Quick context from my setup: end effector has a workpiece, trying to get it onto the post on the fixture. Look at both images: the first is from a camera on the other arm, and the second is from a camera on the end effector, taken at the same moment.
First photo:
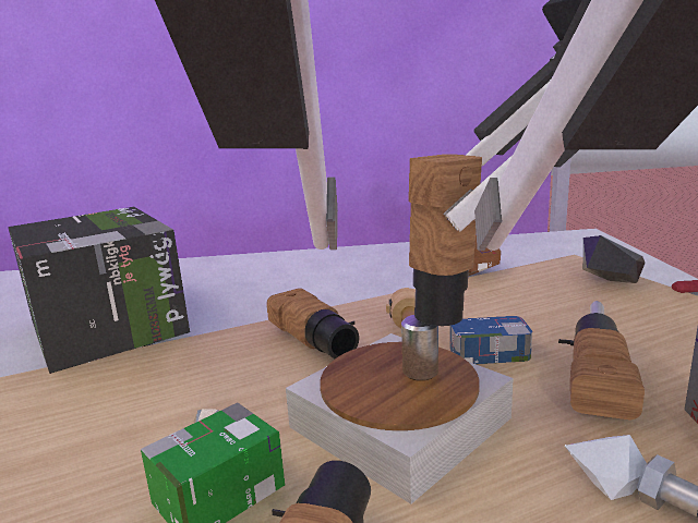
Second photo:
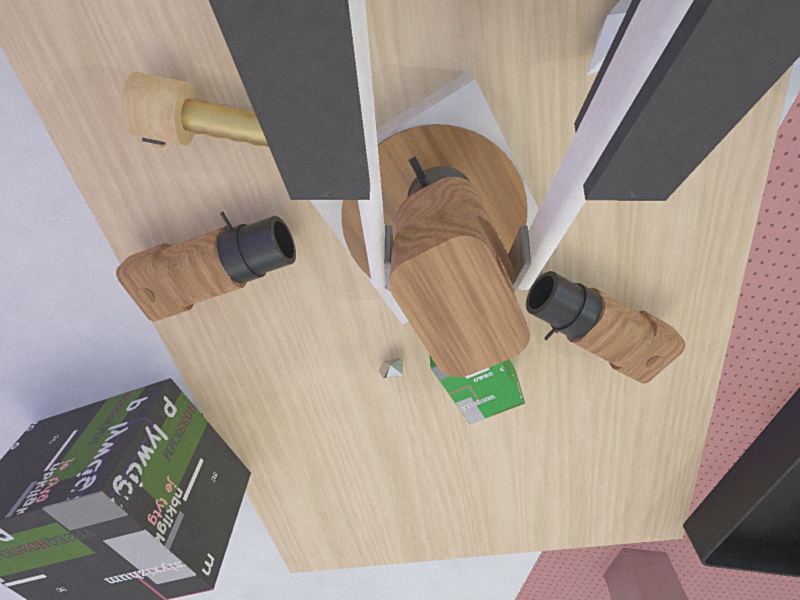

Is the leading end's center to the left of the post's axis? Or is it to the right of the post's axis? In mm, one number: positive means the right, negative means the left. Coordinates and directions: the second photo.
2.4
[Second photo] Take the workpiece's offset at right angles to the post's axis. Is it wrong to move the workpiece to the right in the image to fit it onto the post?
Yes
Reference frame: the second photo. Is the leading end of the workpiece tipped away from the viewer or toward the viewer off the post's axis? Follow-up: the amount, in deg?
Away, 3.1°
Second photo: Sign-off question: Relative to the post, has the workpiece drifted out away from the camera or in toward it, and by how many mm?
In toward the camera, 10.0 mm
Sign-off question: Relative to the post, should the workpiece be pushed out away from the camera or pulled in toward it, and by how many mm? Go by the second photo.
Out away from the camera, 10.0 mm
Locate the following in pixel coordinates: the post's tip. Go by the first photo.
[419, 320]
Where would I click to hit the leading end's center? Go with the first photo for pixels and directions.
[438, 316]
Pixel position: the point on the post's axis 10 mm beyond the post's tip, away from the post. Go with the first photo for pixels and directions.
[419, 302]
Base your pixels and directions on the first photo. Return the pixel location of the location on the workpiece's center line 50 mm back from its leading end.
[442, 224]
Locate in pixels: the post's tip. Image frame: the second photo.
[437, 223]
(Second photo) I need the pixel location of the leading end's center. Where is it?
[440, 199]
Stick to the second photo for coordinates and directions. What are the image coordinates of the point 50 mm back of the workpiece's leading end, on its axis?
[450, 253]
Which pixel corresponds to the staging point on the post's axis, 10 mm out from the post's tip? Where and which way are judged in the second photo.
[439, 234]
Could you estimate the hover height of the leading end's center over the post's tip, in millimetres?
0.8 mm
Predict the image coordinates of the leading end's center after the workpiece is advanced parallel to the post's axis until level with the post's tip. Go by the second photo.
[440, 198]
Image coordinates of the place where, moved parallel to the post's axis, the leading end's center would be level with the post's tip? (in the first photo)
[438, 318]
